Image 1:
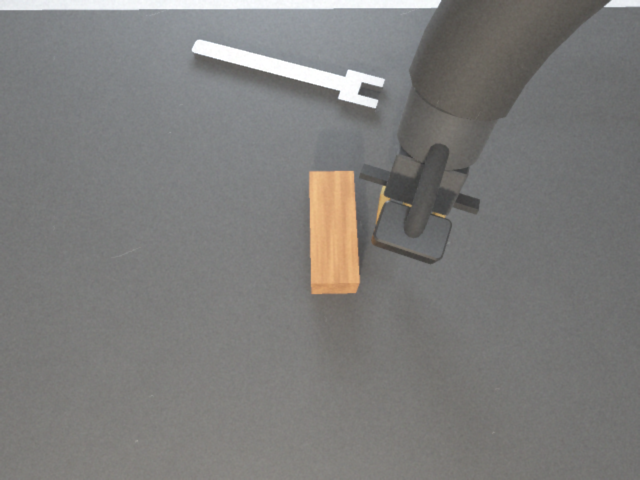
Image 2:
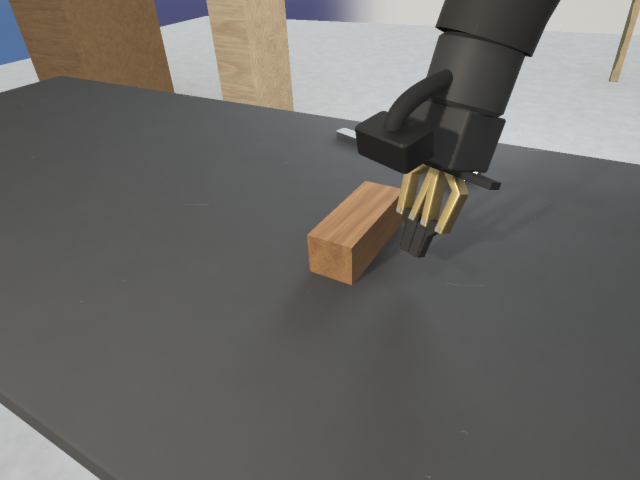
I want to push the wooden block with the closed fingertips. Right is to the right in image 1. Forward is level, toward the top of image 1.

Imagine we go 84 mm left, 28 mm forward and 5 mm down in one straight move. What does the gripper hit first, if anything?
The wooden block
